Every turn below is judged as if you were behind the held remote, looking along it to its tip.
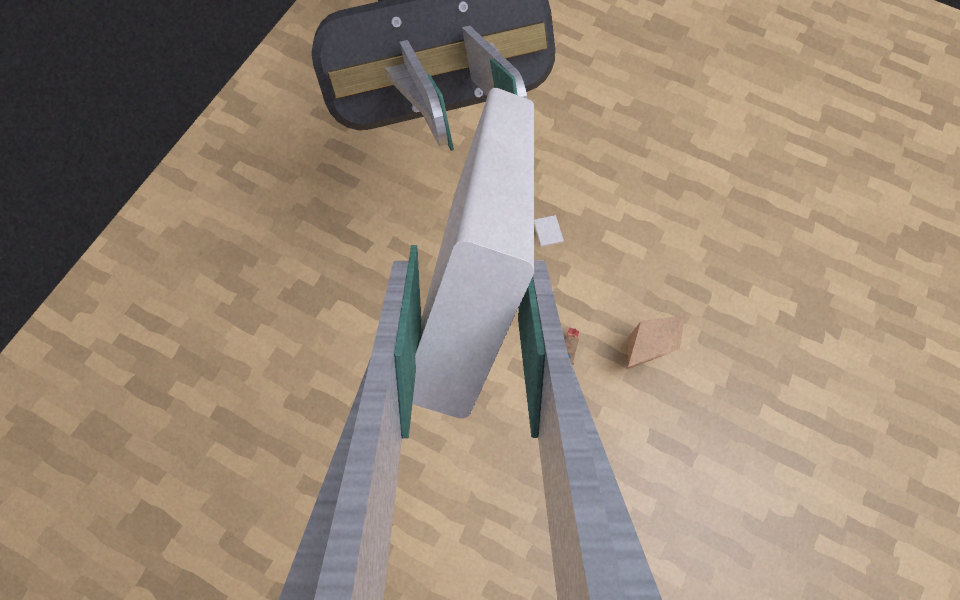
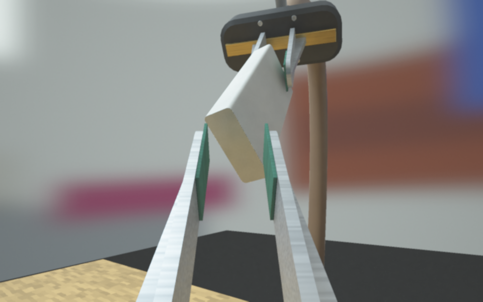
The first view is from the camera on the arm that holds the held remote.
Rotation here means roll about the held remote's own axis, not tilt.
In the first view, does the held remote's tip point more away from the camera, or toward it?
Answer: Away

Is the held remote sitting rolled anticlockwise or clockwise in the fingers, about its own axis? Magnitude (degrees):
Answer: Clockwise, 18.1°

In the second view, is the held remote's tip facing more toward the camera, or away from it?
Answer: Toward

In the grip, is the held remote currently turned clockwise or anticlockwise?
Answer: Clockwise
